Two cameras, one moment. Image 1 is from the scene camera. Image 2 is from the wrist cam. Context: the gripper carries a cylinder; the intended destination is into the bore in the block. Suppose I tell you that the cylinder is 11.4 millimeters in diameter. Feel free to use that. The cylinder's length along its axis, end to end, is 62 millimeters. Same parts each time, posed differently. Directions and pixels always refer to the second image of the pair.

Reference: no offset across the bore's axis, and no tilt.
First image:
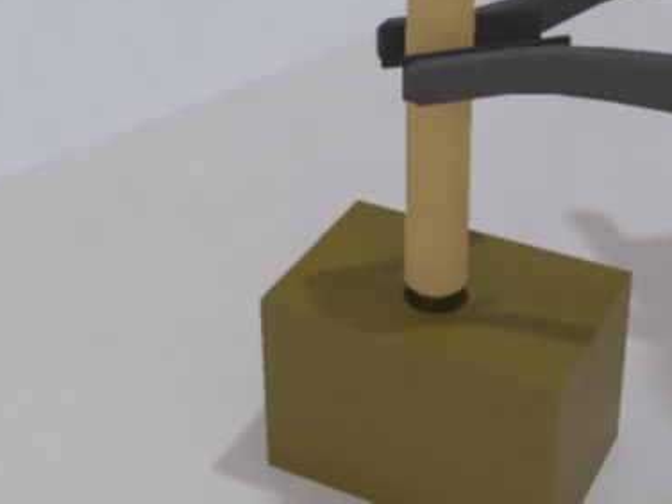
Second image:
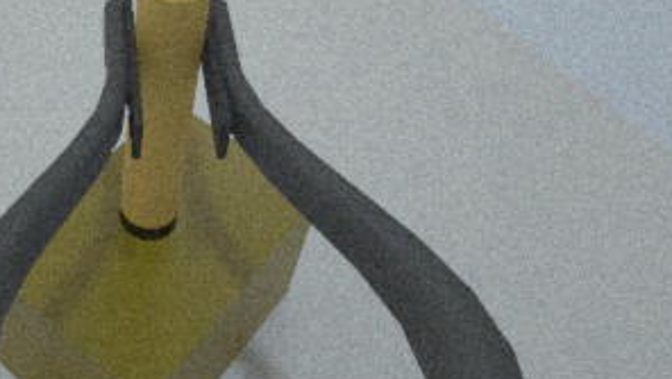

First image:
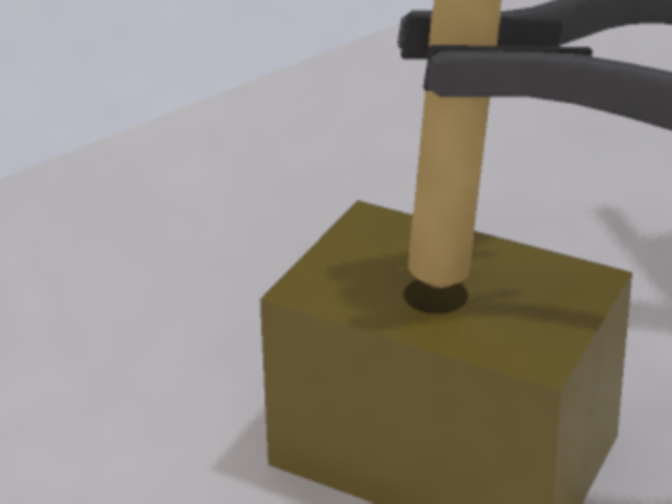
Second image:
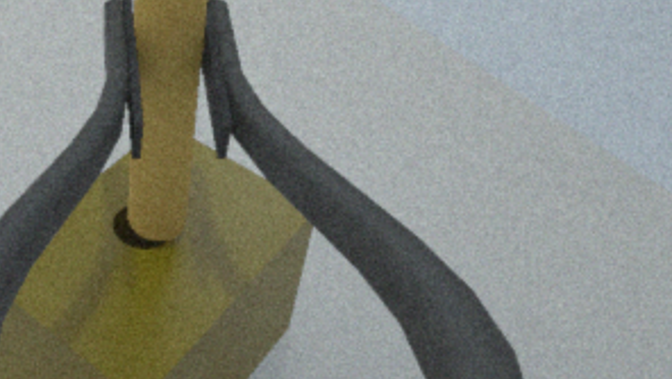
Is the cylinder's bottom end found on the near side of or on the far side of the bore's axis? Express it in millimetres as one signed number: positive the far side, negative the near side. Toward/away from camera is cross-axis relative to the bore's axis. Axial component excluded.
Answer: -1

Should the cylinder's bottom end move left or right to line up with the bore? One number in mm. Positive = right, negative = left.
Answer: -3

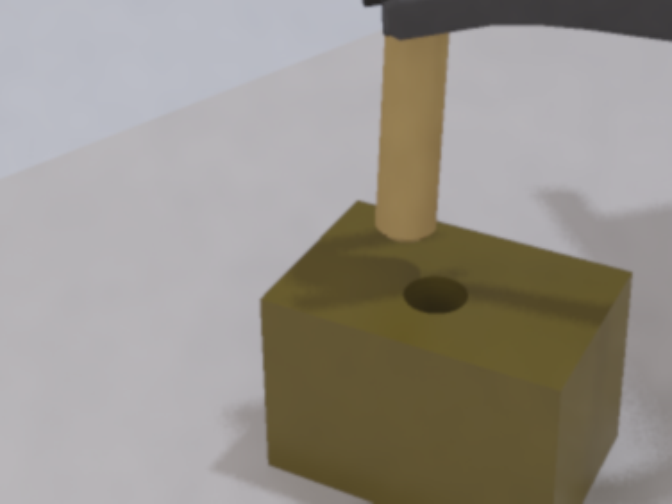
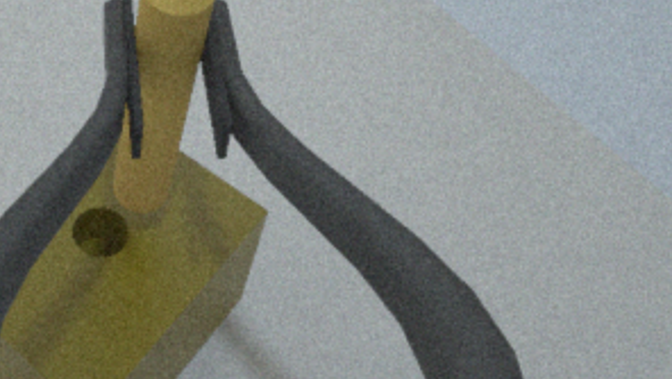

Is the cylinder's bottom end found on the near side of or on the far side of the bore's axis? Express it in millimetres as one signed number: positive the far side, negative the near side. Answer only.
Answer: 4

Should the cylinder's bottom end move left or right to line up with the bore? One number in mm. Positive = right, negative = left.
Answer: -7

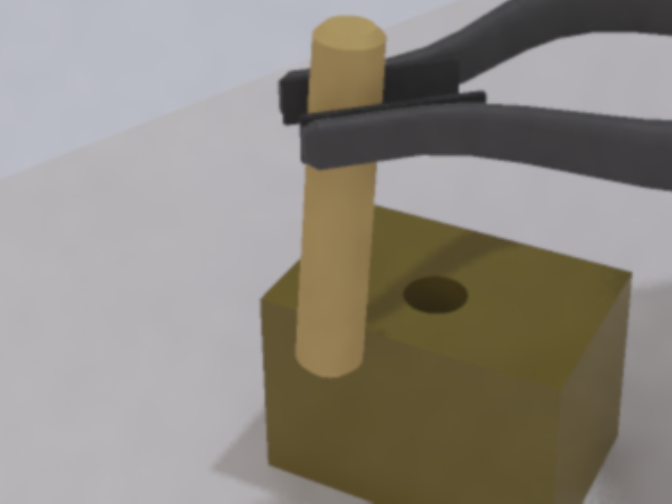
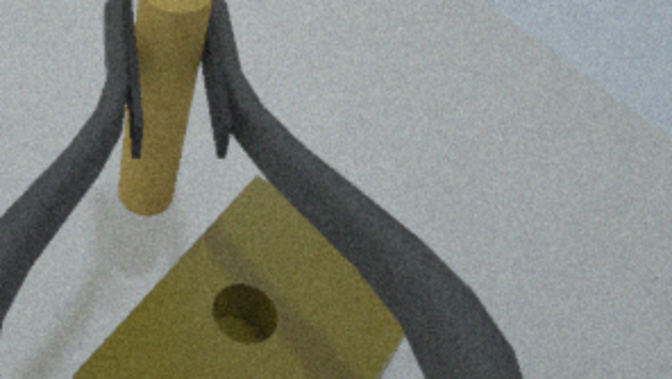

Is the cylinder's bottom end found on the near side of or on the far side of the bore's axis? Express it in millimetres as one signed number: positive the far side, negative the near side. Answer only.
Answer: 19

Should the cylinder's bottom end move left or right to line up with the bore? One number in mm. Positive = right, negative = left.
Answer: 23
